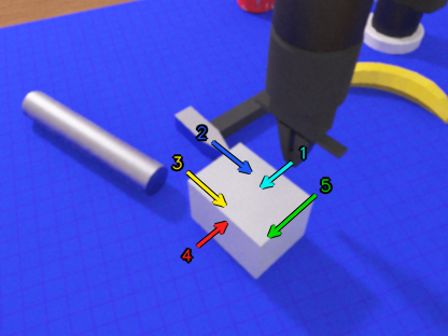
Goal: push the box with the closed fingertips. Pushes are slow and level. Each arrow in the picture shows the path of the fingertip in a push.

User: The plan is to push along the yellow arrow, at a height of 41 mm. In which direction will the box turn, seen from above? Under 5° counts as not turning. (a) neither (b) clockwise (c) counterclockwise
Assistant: c
